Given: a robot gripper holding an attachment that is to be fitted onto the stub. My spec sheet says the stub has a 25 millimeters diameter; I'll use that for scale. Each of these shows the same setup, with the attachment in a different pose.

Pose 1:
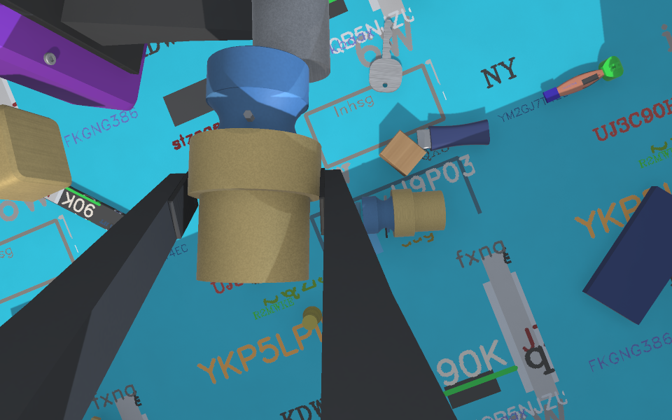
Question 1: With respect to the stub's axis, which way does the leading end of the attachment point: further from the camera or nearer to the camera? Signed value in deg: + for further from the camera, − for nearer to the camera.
+3.1

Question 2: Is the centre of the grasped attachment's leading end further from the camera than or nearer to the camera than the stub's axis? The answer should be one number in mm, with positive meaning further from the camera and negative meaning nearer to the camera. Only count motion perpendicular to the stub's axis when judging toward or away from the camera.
-13.8

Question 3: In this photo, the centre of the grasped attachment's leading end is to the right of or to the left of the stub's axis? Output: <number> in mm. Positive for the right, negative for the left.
-10.1
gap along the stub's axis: 3.8 mm

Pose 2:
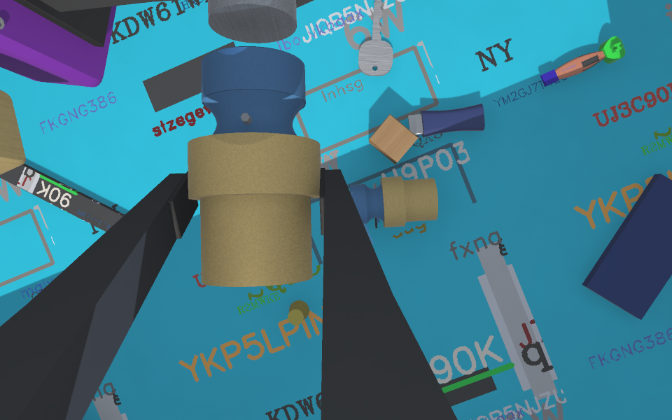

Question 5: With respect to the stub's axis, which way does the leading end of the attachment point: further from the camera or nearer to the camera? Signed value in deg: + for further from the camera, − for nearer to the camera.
0.0

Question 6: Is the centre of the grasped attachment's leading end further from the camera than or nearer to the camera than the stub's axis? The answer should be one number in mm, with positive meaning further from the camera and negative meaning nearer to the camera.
0.0

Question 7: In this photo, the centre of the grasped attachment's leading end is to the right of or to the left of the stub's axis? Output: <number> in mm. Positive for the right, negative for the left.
0.0
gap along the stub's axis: 11.8 mm

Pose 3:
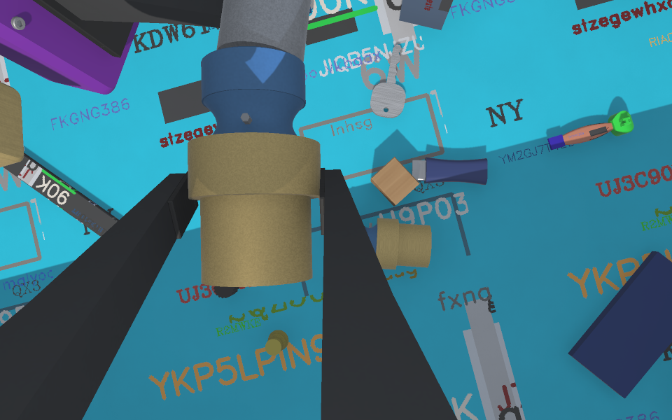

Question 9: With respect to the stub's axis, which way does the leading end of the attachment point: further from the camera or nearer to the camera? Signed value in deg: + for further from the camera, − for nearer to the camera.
-1.8

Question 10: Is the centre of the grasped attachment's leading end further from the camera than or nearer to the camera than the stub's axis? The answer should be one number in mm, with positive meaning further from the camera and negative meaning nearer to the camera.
-1.8

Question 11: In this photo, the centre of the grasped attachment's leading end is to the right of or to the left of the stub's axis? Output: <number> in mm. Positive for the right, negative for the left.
-1.6
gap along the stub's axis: 2.3 mm
